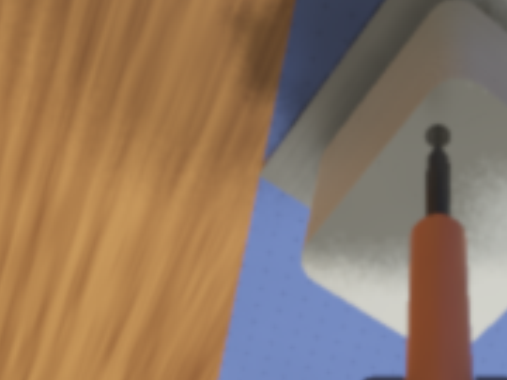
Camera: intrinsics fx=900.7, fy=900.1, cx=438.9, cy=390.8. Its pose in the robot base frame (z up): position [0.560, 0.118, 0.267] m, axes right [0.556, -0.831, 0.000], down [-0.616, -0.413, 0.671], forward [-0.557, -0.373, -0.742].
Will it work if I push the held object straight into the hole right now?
Yes. It's lined up and straight, so slide it straight in.

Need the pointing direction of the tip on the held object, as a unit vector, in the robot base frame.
[0.00, 0.00, -1.00]

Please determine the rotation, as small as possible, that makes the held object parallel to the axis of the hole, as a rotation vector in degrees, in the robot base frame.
[0, 0, 0]

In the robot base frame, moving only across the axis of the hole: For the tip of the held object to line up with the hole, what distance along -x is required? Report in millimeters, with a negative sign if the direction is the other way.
0.3

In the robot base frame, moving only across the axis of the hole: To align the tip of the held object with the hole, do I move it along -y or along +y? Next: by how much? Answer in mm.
-y, 0.2 mm
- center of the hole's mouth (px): (437,136)
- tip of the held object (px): (437,144)
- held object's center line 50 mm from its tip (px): (438,261)
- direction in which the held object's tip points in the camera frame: [0.00, -0.67, 0.74]
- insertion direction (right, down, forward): [0.00, -0.67, 0.74]
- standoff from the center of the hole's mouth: 5.0 mm
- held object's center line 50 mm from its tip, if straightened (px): (437,261)
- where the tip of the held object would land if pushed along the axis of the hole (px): (437,135)
